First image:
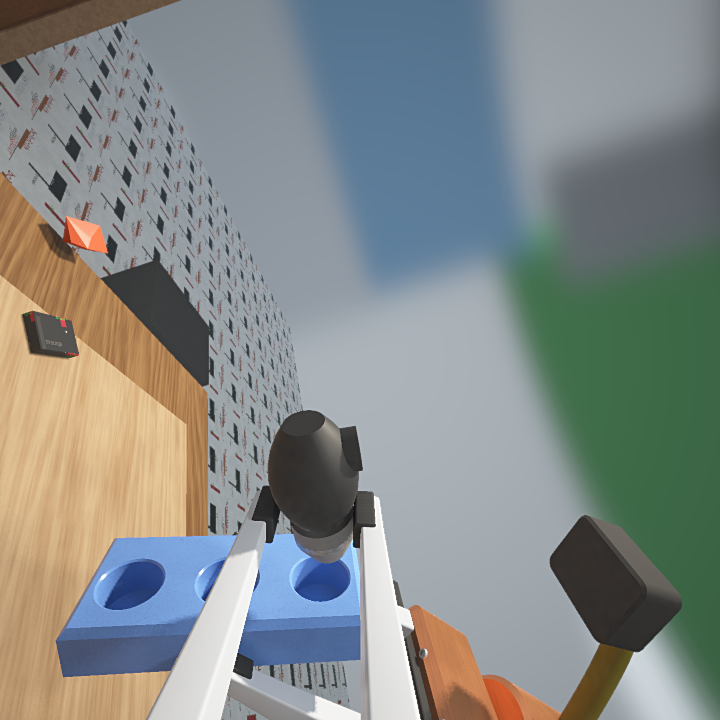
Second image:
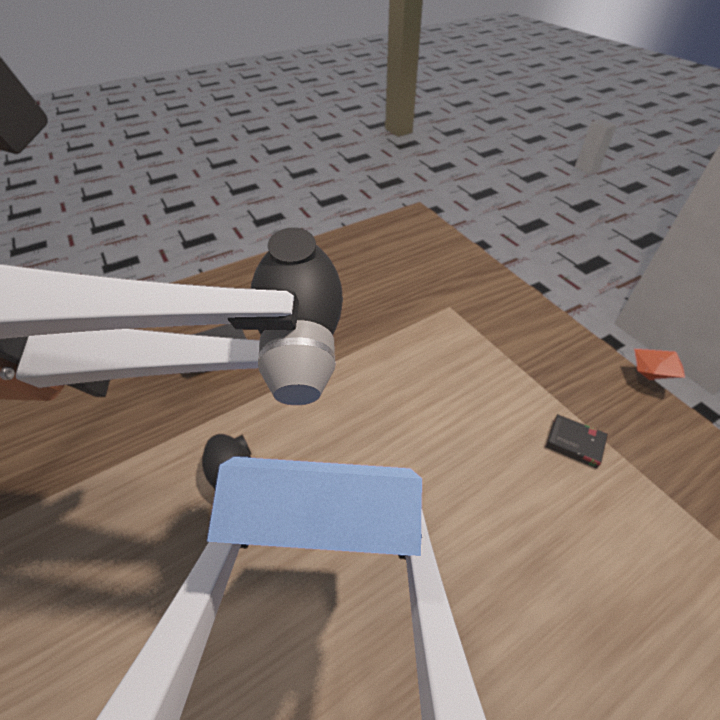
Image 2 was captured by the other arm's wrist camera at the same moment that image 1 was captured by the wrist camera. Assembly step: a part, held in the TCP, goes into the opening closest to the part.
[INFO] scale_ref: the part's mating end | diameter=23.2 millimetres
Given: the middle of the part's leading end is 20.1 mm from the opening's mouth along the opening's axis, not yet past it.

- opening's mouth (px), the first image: (320, 576)
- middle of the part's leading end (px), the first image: (329, 547)
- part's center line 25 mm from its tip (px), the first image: (319, 499)
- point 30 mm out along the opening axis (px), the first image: (323, 514)
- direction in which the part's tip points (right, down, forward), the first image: [0.12, 0.88, 0.45]
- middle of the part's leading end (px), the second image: (297, 395)
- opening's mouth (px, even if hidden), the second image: (313, 468)
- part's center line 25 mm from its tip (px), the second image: (297, 325)
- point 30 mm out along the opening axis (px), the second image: (323, 367)
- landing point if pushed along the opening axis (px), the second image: (289, 465)
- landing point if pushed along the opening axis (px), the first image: (326, 589)
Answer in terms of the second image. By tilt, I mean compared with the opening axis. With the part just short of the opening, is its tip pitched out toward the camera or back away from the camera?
Out toward the camera
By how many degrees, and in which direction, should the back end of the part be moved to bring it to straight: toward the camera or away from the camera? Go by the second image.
12°, toward the camera
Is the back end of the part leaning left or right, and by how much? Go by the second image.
Left, 6°
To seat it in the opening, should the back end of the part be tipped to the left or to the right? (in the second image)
right
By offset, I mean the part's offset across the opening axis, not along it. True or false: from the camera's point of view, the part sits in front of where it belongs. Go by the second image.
True
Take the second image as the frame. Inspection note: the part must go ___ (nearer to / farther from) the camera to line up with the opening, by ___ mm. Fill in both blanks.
Farther from, 1.6 mm
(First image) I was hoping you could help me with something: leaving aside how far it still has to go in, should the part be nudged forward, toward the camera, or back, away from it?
back
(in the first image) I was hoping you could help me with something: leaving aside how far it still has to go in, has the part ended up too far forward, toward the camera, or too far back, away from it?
forward
